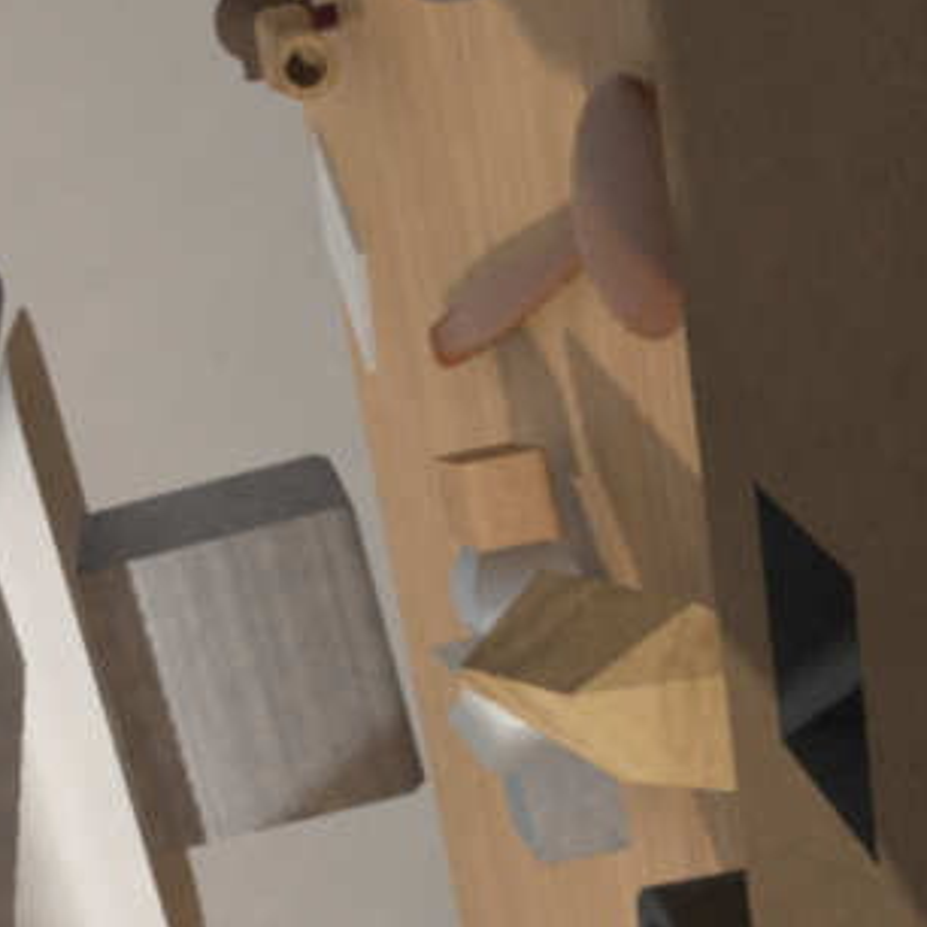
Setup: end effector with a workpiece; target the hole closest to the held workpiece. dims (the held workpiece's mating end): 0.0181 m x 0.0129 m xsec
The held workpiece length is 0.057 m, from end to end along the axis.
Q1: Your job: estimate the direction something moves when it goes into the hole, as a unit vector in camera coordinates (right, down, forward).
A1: [0.98, -0.21, -0.07]
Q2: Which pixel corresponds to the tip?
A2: (375, 611)
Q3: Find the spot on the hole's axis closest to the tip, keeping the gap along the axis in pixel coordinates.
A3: (398, 746)
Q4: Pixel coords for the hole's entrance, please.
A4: (813, 666)
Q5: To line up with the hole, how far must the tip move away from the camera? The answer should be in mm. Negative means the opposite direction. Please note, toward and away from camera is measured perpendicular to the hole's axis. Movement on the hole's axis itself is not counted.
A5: 7
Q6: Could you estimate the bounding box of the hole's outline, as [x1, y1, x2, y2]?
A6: [753, 480, 878, 867]
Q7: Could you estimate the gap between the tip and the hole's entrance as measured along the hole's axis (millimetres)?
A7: 27
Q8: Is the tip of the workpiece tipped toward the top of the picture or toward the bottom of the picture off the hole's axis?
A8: up
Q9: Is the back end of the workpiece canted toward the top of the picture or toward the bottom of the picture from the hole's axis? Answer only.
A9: down
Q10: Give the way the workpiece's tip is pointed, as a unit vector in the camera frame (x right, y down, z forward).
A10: [0.96, -0.26, -0.09]
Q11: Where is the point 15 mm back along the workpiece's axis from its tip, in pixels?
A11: (142, 671)
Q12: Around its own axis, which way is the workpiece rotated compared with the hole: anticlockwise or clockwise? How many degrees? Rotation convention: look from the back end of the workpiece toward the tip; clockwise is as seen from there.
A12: 8° anticlockwise
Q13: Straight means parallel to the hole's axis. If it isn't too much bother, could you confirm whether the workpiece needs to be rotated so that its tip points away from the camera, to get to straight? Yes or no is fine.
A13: Yes
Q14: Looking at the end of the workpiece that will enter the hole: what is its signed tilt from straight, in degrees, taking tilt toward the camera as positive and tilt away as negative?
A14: 2°
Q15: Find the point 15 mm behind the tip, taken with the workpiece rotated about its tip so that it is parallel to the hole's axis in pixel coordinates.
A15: (139, 658)
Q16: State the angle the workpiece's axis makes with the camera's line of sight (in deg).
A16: 87
